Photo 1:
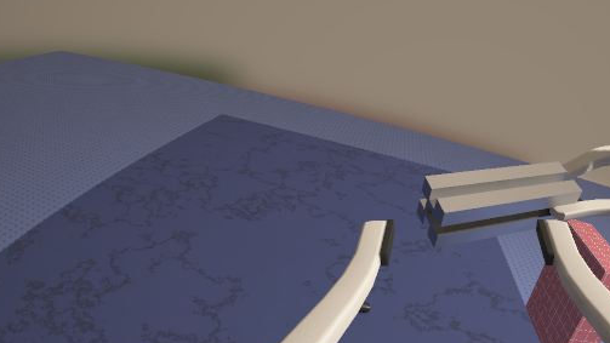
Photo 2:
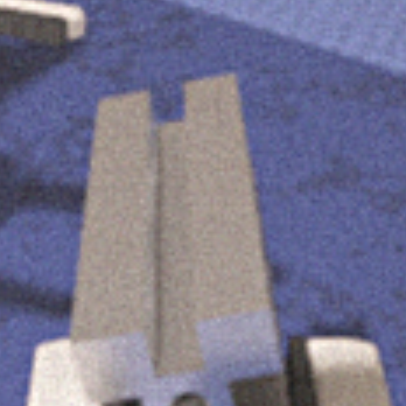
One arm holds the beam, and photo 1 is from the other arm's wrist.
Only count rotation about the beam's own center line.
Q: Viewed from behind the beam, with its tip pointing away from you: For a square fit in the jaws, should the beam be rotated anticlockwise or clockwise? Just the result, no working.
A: clockwise

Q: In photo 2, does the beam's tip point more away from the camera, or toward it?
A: away
